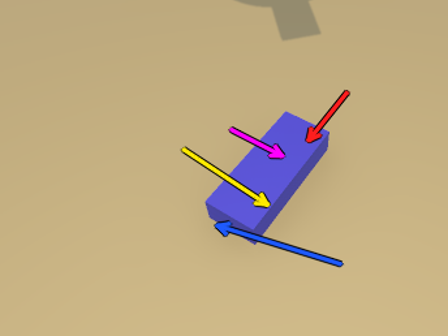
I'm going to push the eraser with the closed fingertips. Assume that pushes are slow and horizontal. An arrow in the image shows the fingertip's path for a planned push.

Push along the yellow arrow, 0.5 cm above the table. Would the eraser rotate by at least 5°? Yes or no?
Yes

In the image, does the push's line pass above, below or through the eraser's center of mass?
Below it

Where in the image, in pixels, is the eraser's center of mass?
(271, 173)

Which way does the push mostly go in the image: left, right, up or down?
right

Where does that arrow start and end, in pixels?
From (183, 149) to (267, 204)
